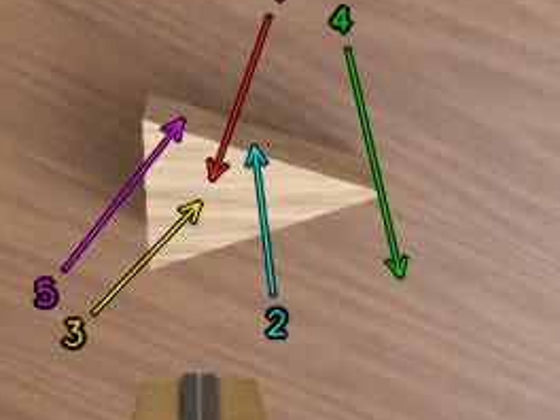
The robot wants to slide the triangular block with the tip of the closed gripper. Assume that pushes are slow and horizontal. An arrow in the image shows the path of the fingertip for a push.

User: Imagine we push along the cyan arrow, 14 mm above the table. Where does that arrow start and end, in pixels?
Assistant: From (273, 294) to (254, 147)

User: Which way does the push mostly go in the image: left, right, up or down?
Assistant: up

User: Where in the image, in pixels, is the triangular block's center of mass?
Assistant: (225, 179)

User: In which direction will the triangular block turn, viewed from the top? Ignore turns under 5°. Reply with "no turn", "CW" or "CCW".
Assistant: CCW
